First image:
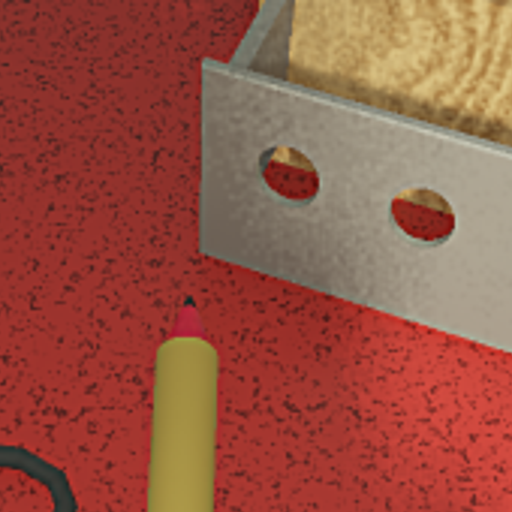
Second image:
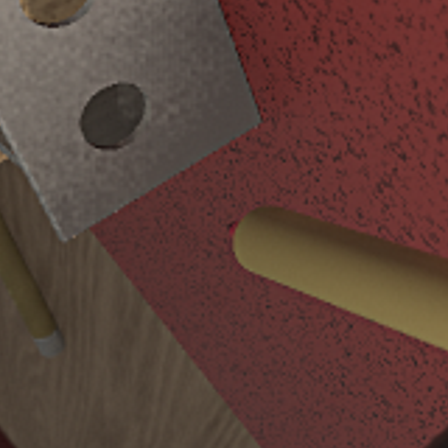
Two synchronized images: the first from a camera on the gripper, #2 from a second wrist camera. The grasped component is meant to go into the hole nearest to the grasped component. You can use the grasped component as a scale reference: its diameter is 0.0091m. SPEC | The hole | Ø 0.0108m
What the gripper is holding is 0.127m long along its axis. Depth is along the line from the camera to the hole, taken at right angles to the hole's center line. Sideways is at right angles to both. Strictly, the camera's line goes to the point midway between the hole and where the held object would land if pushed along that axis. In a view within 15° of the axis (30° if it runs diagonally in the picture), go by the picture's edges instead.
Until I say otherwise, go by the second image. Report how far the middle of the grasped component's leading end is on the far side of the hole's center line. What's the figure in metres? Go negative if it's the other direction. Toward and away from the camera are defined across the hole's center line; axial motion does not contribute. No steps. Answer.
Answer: 0.0039
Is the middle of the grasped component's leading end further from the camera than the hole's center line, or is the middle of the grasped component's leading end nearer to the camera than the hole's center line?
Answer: further
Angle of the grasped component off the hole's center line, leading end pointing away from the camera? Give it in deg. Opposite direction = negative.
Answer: 19
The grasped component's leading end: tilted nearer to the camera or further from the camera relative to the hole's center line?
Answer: further
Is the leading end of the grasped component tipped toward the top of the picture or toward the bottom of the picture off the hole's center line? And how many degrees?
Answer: 8 deg down
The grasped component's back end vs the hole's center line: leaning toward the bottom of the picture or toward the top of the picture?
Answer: up
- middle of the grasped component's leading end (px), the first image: (189, 297)
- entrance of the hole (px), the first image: (287, 177)
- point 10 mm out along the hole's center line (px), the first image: (264, 220)
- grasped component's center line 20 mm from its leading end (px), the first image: (184, 406)
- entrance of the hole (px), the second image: (116, 116)
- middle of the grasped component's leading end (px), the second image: (231, 226)
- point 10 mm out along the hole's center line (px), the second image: (151, 143)
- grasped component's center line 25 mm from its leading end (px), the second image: (313, 256)
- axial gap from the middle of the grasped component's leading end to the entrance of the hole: 0.0295 m
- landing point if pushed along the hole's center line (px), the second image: (122, 142)
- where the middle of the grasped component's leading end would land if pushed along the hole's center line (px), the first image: (261, 165)
